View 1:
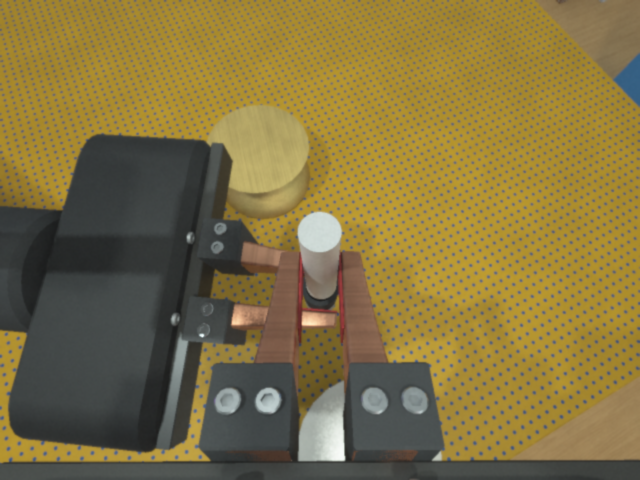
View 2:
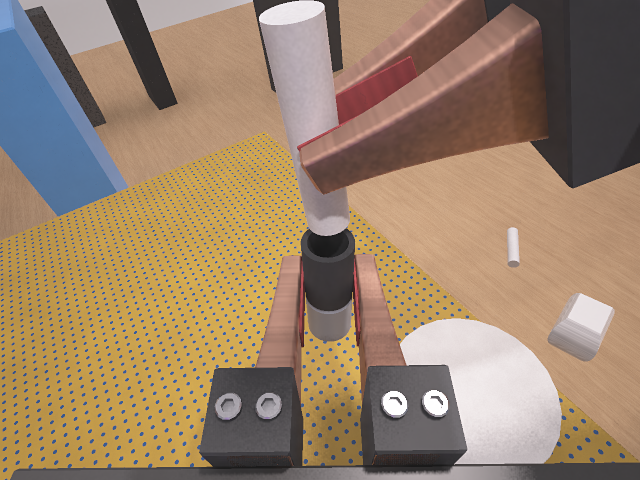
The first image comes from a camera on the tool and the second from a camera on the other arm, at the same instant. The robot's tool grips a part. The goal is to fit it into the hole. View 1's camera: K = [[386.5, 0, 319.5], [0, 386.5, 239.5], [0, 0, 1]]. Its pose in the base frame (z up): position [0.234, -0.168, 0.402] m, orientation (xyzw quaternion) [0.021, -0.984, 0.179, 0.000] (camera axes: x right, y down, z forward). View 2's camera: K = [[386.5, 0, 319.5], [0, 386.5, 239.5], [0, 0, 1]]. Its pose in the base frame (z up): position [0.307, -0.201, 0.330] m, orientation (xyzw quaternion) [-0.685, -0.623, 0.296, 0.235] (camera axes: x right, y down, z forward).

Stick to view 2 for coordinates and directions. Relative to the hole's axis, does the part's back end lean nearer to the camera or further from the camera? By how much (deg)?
1° nearer

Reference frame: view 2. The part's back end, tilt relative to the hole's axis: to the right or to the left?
Left

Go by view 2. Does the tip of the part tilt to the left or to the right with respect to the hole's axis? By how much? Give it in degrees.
7° right
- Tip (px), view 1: [321, 284]
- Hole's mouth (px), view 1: [320, 286]
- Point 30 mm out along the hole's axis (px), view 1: [320, 271]
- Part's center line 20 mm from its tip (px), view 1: [320, 267]
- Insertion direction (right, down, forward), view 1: [0.00, 0.27, 0.96]
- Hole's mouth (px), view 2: [327, 241]
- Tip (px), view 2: [328, 220]
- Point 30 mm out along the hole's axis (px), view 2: [325, 146]
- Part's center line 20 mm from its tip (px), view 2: [317, 155]
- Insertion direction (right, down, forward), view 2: [0.03, 0.69, 0.72]
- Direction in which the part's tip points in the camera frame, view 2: [0.14, 0.67, 0.73]
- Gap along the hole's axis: 7.9 mm
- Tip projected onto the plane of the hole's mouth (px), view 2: [329, 241]
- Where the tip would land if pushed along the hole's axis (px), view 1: [321, 287]

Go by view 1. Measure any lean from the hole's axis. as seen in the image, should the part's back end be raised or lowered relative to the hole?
it should be lowered.

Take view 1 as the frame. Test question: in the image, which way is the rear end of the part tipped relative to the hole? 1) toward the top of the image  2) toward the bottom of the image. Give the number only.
1
